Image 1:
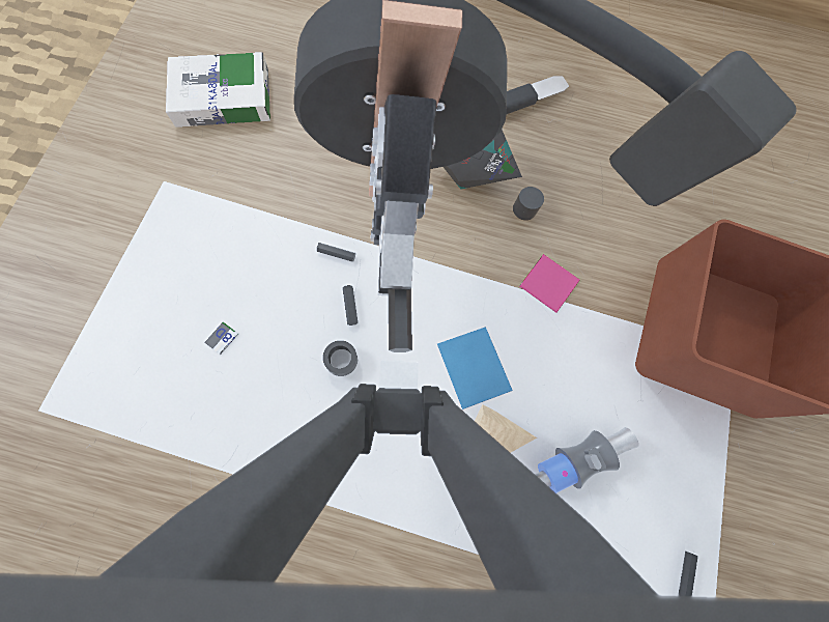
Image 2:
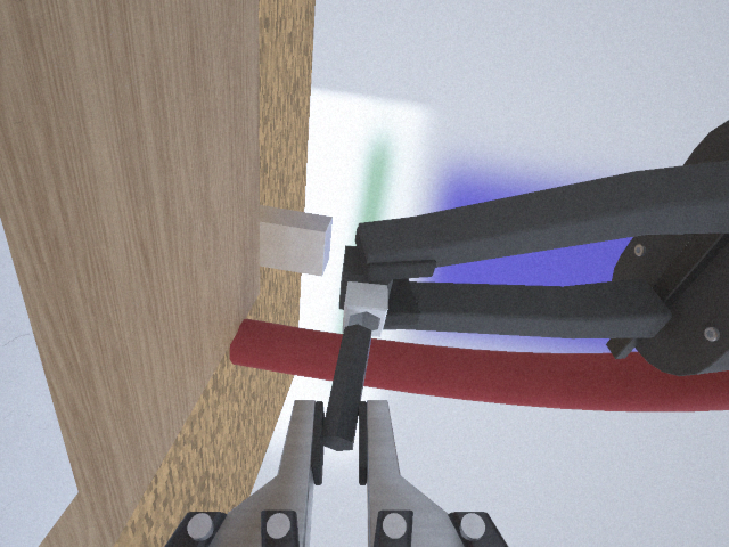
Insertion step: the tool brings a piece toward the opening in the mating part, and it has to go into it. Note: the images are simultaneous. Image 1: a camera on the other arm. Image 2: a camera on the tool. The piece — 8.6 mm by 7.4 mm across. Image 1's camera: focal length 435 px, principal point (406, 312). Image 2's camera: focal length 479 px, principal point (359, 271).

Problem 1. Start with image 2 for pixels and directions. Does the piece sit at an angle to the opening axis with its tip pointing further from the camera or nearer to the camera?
Nearer
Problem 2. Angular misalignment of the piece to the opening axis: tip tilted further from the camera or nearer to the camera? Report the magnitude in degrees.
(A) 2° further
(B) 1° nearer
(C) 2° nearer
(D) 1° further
C
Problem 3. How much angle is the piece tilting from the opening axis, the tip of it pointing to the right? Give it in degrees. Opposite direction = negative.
7
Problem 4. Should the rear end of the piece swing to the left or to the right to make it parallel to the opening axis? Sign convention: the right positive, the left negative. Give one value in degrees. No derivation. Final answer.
7
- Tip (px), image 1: (400, 350)
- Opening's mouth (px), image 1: (399, 361)
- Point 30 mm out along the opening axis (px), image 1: (402, 277)
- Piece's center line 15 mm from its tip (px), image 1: (399, 309)
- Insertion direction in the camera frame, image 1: [-0.03, 0.99, -0.15]
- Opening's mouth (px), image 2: (364, 322)
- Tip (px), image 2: (358, 333)
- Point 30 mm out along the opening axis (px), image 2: (361, 422)
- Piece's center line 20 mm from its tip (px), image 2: (345, 399)
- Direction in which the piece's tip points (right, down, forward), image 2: [0.15, -0.73, 0.67]
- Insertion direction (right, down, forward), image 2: [0.03, -0.71, 0.70]
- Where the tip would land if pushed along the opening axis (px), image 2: (358, 321)
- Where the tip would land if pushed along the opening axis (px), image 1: (400, 361)
